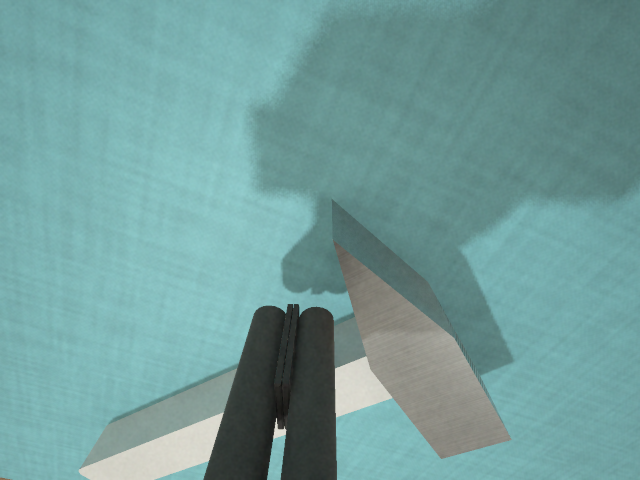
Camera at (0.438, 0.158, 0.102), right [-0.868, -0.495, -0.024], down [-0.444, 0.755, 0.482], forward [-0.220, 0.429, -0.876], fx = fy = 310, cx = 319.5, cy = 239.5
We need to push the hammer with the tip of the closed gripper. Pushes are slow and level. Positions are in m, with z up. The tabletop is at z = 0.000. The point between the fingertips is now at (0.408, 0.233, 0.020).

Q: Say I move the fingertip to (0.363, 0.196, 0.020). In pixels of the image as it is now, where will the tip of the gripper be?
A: (461, 306)

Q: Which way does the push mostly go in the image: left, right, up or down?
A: right

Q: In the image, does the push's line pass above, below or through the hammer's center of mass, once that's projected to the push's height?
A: Above it

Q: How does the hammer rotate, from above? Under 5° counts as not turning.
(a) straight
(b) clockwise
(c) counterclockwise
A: b

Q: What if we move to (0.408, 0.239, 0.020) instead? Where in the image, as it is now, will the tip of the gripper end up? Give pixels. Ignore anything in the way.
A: (286, 335)
